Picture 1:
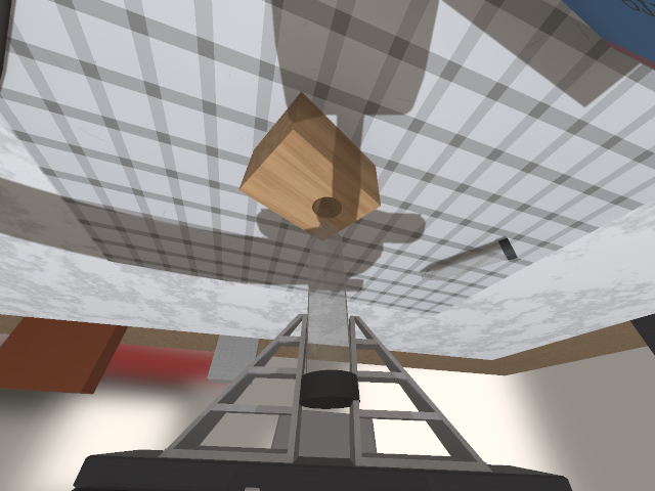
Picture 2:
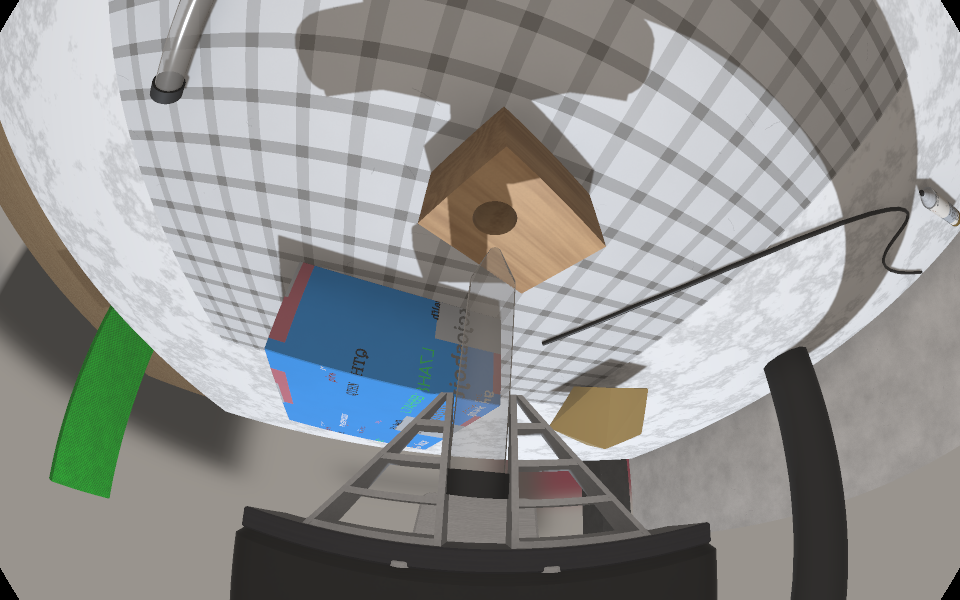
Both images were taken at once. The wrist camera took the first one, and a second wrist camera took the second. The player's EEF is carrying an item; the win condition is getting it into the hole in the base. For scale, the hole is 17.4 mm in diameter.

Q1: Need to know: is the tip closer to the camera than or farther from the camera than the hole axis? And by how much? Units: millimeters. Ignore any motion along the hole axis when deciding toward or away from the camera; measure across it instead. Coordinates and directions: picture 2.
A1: Farther, 3.5 mm
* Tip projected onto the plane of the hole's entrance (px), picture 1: [326, 203]

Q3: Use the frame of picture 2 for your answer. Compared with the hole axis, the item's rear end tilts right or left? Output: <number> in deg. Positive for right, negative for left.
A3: -3

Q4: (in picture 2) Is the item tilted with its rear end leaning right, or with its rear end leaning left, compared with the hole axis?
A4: Left
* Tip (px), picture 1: [325, 222]
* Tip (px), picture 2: [495, 250]
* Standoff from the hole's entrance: 14.0 mm

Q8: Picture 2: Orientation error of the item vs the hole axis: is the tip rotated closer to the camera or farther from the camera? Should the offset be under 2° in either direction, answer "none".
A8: Closer
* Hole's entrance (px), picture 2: [494, 218]
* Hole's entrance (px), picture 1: [327, 208]
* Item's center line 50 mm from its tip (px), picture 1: [327, 306]
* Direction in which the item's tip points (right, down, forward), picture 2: [0.09, -0.86, 0.51]
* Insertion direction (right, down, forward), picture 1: [0.03, -0.80, 0.60]
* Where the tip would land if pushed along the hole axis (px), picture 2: [495, 225]
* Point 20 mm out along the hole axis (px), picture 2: [494, 255]
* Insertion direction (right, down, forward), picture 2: [0.03, -0.80, 0.60]
